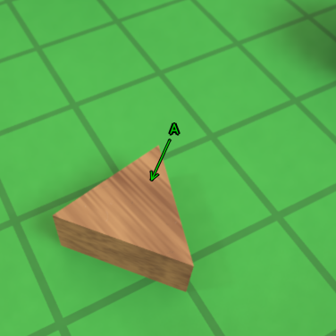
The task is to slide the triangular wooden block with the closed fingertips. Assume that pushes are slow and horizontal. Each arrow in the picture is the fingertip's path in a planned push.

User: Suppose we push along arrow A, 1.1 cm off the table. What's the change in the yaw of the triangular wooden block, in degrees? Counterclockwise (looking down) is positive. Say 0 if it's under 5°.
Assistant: 0
